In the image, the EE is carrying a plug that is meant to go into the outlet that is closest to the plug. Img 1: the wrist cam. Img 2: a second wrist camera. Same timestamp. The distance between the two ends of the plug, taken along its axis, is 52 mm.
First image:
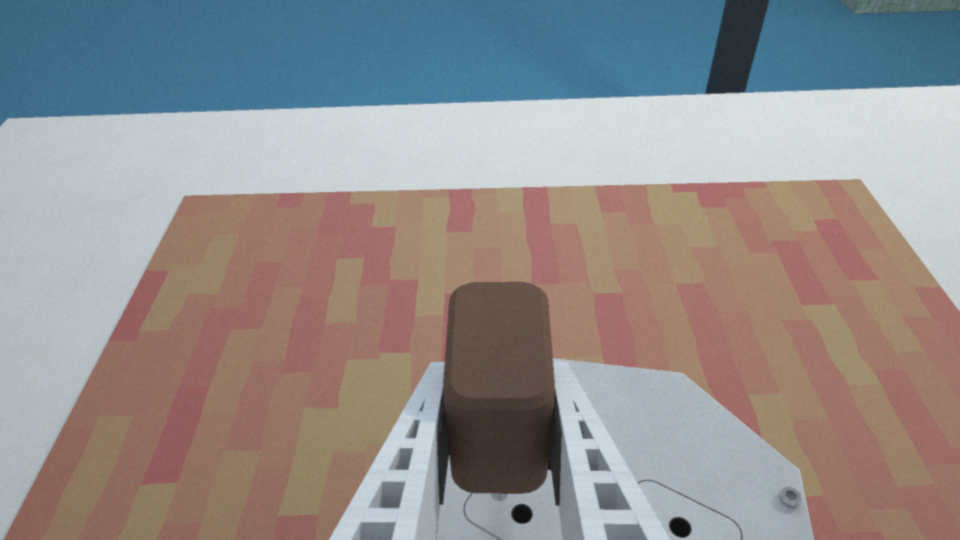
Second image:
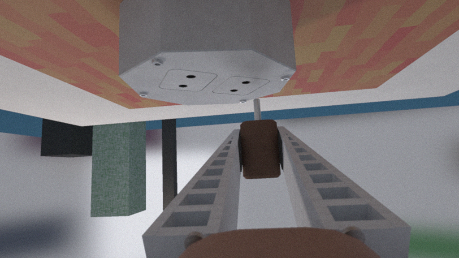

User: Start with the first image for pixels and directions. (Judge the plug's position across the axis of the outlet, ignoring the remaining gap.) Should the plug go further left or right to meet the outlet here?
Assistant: right
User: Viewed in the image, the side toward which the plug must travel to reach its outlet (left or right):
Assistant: Right
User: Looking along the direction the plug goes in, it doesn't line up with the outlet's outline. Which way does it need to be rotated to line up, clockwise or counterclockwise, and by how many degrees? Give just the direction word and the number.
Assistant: clockwise 31
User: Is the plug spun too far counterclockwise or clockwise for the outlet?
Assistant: Counterclockwise
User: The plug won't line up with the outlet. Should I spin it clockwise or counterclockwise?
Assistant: Spin it 31° clockwise.
